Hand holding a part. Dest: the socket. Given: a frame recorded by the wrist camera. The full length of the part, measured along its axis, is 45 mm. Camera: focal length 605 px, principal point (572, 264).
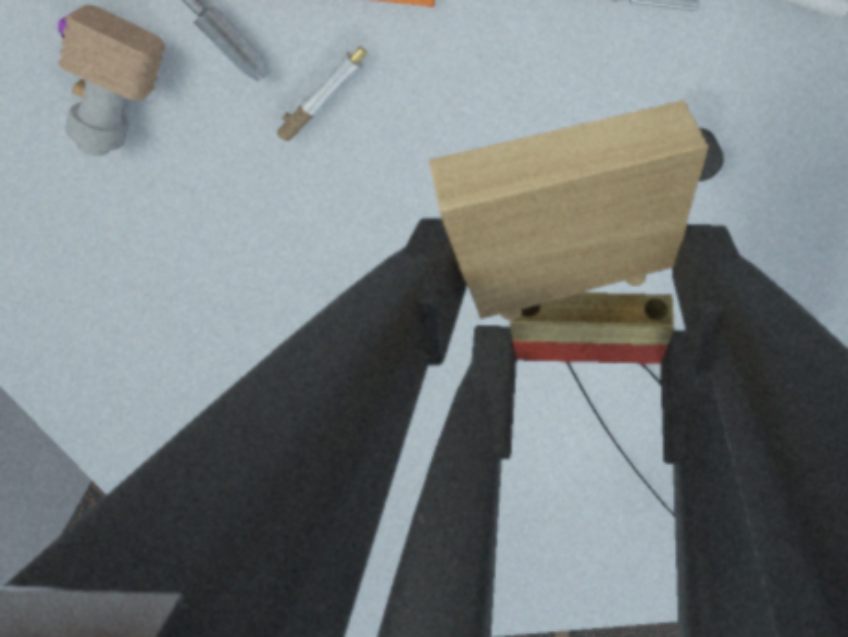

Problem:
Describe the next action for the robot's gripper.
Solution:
Turn the part 17° clockwise, as seen from its back end. Move the part 4 mm to the right and 1 mm toward the viewer. Then slide it straight in.
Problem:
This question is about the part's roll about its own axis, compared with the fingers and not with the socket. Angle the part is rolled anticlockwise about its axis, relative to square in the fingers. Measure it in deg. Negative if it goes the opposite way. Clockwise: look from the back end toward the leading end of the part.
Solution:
17
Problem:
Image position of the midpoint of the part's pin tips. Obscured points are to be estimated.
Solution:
(573, 294)
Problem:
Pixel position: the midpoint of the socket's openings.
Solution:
(592, 307)
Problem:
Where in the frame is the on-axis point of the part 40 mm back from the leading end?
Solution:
(569, 174)
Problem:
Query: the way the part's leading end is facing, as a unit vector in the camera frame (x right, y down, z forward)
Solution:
[0.02, 0.48, 0.88]
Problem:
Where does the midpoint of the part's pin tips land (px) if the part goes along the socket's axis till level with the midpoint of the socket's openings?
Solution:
(573, 301)
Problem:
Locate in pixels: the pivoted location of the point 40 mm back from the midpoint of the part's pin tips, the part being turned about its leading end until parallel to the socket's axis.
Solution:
(576, 175)
